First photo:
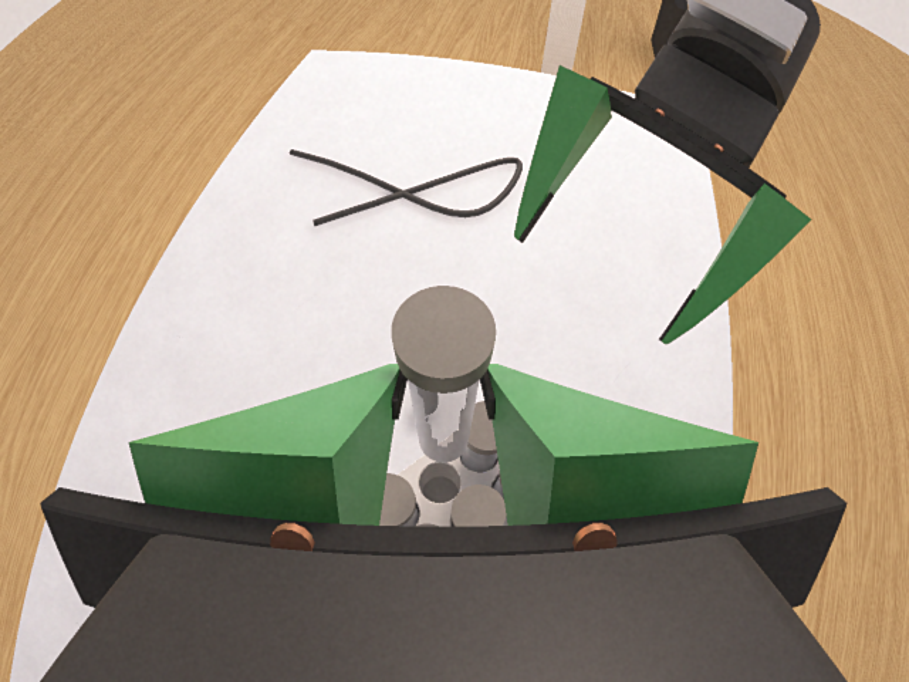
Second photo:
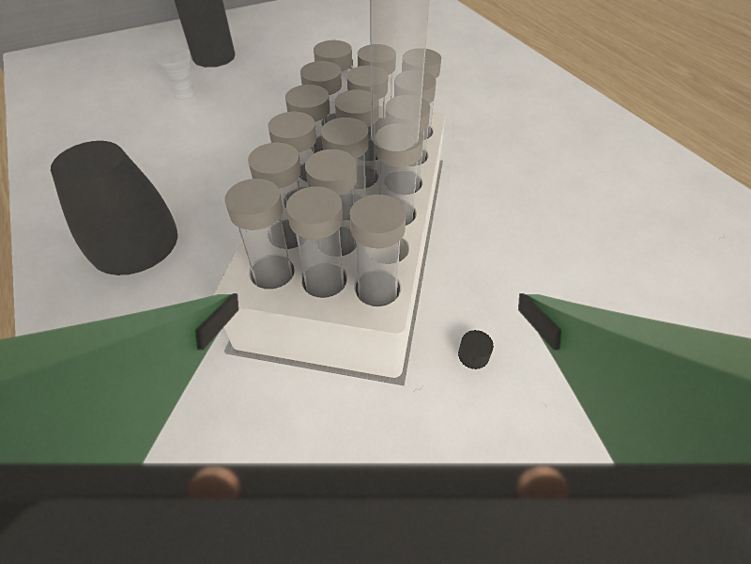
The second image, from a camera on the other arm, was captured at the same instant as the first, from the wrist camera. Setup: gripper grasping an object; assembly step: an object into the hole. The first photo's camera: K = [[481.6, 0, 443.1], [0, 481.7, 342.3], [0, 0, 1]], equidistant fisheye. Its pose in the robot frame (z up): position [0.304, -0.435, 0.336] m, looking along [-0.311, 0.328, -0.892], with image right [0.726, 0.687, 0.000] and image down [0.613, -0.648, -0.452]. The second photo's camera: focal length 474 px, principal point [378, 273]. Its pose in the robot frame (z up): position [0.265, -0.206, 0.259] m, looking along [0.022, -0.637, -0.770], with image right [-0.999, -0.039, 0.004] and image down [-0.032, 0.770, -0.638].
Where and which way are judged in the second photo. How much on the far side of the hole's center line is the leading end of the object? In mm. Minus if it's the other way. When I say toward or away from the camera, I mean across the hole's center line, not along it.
-5.3

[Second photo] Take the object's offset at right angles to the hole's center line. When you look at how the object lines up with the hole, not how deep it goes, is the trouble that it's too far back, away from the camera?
No

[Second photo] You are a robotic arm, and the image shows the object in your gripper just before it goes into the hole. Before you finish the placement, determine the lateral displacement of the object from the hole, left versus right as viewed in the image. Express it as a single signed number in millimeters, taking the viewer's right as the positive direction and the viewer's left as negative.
+2.0 mm

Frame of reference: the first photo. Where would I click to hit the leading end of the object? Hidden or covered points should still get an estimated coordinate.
[443, 439]

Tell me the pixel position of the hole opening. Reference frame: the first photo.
[439, 482]

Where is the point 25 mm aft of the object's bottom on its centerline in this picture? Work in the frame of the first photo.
[443, 422]

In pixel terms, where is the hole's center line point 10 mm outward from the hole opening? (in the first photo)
[439, 479]

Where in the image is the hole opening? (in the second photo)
[387, 247]

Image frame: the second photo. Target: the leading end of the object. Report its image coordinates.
[394, 138]

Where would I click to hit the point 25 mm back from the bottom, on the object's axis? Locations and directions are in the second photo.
[396, 87]

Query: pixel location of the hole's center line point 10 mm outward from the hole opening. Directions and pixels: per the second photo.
[387, 235]

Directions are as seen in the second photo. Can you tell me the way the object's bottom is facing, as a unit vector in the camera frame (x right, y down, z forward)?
[0.00, 0.64, 0.77]

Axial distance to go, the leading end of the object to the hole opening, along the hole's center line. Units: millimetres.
79.7 mm

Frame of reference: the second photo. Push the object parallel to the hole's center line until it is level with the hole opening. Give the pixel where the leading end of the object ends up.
[390, 254]

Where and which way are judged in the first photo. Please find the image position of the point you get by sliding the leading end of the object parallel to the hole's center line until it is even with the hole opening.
[443, 474]
